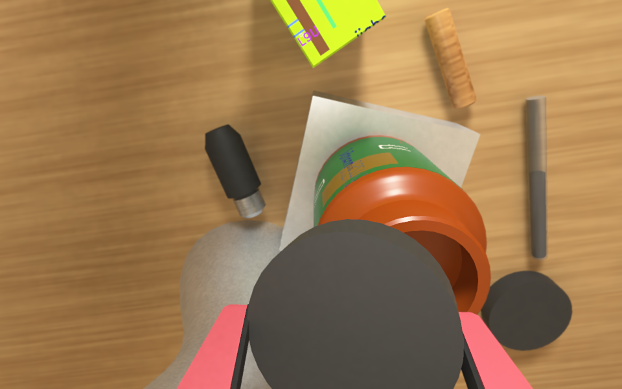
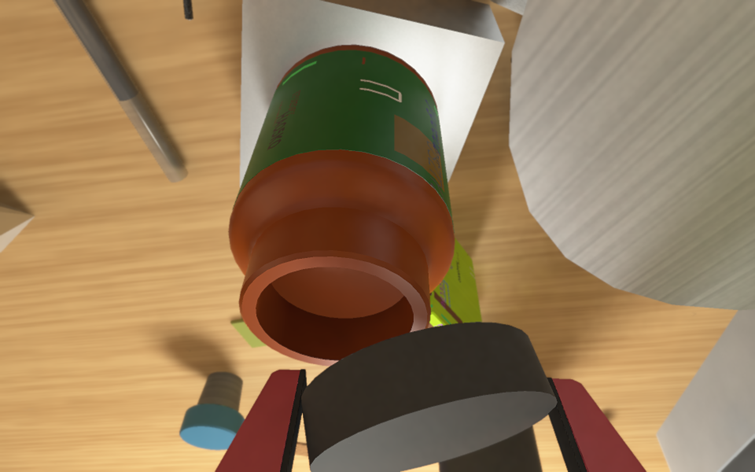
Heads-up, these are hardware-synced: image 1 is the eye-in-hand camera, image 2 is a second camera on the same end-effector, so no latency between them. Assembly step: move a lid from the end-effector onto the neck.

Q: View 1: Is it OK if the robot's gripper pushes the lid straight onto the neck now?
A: No. Swing the lid's back end 11 degrees right and 13 degrees away from the camera, pivoting on its leading end. Move the lid 16.7 mm right and 6.7 mm away from the camera. Then guide it straight on.
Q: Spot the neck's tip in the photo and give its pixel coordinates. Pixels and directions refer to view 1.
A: [415, 287]
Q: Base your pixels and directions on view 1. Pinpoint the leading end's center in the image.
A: [356, 312]
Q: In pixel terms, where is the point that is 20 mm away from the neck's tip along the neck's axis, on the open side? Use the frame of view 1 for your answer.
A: [435, 334]
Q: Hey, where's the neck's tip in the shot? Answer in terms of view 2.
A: [335, 319]
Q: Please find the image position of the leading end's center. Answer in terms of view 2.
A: [417, 378]
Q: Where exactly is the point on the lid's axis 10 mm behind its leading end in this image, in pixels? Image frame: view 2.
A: [431, 427]
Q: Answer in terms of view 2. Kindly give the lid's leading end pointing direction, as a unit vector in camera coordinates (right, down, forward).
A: [-0.22, -0.79, 0.57]
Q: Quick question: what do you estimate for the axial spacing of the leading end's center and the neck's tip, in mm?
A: 13.4 mm
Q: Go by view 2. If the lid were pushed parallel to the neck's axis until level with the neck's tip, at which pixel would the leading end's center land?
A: [415, 323]
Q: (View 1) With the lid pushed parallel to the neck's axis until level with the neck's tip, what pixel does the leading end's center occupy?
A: [351, 283]
